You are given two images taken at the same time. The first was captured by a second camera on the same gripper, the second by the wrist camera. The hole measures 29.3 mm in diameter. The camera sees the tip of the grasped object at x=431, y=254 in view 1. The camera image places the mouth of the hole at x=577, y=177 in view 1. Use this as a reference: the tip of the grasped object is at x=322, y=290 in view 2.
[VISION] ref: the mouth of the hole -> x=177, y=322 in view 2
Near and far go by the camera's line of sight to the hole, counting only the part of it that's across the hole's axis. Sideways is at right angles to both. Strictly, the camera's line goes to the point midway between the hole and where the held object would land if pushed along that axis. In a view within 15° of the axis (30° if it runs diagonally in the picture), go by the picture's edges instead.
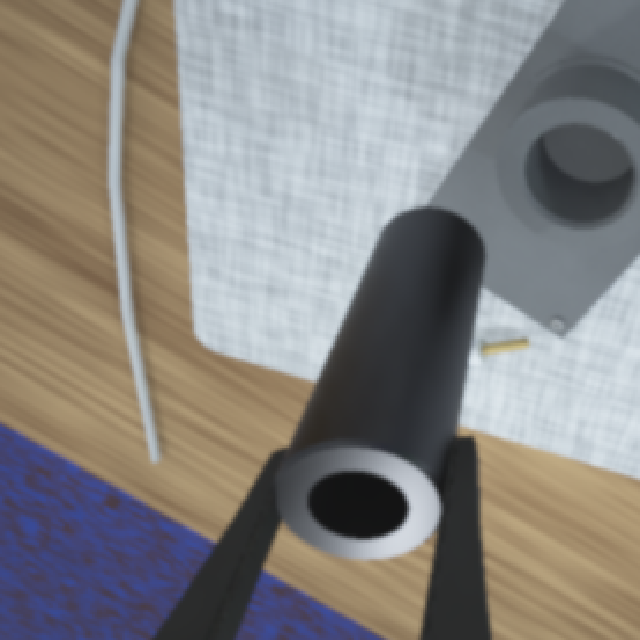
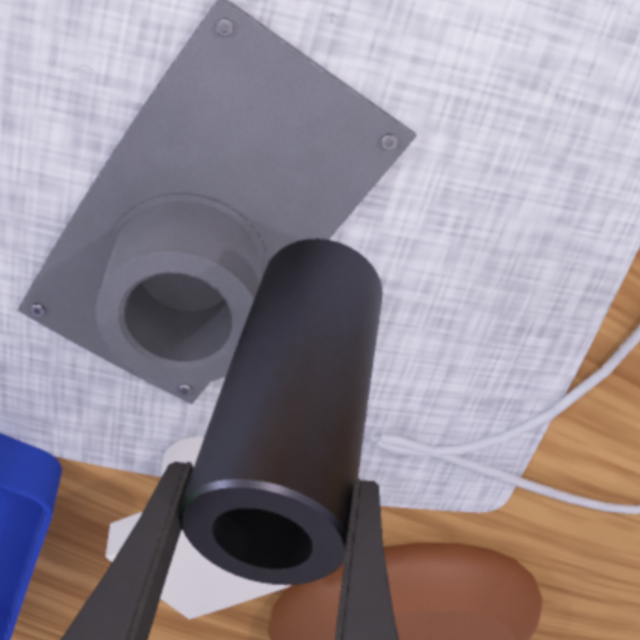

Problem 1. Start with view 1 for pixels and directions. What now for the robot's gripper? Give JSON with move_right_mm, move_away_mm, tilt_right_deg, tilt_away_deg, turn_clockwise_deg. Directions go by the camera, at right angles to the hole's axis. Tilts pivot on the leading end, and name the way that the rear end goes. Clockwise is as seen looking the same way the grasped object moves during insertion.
{"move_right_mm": 25.3, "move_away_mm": -33.9, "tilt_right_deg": -10, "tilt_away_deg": 5, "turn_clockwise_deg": 0}
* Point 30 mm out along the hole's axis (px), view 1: x=555, y=240
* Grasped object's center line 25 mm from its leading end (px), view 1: x=413, y=315
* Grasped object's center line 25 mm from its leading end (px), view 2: x=305, y=357
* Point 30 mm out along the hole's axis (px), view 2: x=165, y=400
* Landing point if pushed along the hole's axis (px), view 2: x=320, y=262
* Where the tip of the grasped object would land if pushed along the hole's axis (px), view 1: x=446, y=229

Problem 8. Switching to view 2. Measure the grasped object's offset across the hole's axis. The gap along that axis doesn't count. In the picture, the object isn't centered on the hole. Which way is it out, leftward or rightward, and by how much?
Rightward, 36 mm
